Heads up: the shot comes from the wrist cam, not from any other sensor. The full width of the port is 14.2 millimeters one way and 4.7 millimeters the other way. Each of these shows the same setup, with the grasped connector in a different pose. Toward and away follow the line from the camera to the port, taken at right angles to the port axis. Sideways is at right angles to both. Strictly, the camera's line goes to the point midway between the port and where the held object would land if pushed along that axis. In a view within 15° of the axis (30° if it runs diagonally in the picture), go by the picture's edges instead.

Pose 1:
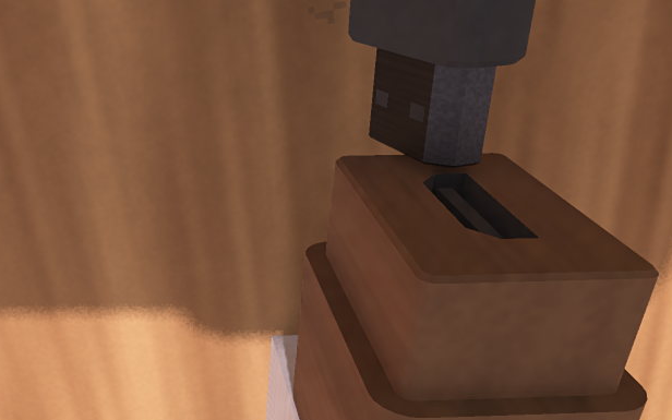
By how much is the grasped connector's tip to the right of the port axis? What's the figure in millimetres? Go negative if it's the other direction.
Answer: -5
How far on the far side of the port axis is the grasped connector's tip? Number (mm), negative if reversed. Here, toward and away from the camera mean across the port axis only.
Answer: 12
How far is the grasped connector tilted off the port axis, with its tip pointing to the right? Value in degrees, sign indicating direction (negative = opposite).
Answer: 2
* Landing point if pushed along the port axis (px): (414,151)

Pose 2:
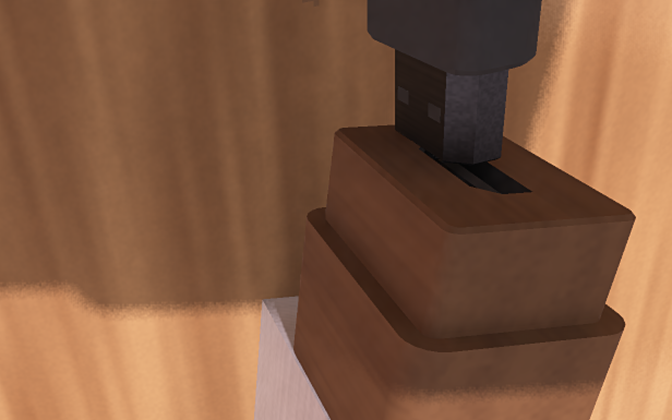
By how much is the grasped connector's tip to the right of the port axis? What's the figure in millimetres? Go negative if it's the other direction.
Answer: -3
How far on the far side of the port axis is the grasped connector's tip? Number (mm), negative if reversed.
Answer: 4
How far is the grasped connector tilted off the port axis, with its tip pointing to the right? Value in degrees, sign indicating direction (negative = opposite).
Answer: 8
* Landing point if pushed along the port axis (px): (437,146)

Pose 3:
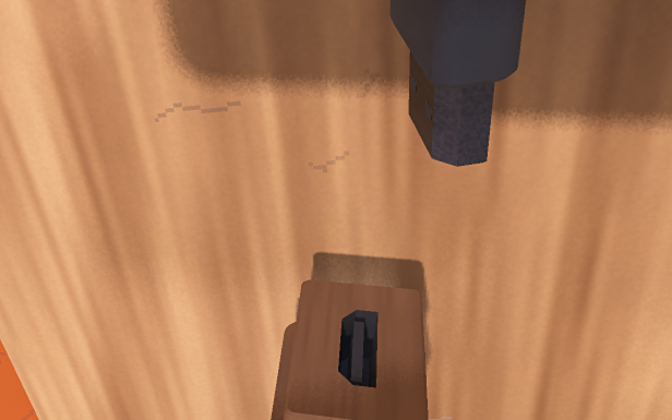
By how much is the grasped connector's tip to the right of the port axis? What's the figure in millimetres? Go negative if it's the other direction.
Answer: 5
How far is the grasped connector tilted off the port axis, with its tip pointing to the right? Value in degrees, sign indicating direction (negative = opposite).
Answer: 8
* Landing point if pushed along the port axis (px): (396,350)

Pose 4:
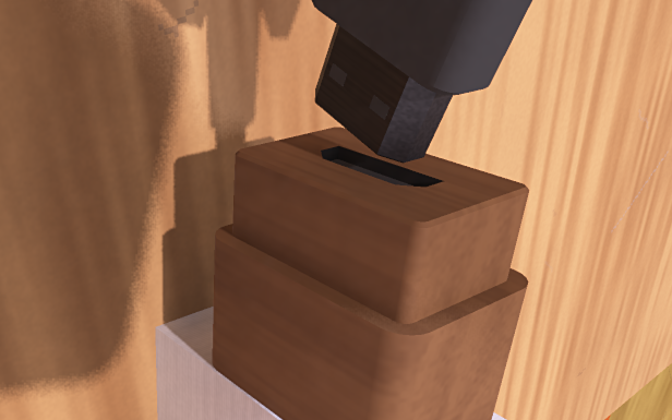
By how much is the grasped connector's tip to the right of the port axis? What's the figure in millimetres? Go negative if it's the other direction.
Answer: -2
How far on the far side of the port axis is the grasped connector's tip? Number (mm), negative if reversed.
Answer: 1
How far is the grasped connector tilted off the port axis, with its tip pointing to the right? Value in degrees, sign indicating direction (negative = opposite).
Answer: -13
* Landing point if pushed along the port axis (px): (355,162)

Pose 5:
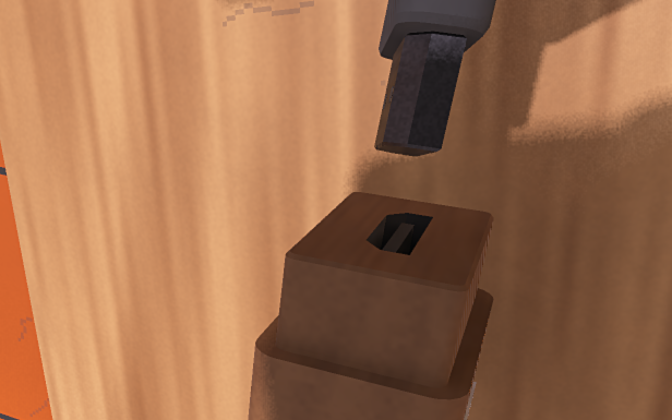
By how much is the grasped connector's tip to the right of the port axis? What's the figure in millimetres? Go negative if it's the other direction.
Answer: -1
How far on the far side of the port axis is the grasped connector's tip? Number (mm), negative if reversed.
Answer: -7
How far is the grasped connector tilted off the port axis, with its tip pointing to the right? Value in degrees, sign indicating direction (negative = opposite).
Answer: -3
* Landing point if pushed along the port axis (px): (385,251)

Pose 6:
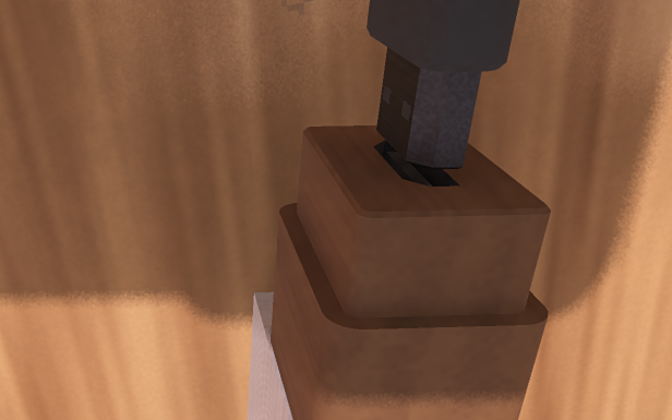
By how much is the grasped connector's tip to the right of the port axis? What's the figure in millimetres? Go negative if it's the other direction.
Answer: 0
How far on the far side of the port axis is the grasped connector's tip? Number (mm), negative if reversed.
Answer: 0
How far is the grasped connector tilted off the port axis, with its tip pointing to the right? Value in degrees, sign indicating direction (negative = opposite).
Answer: 0
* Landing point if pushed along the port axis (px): (410,161)
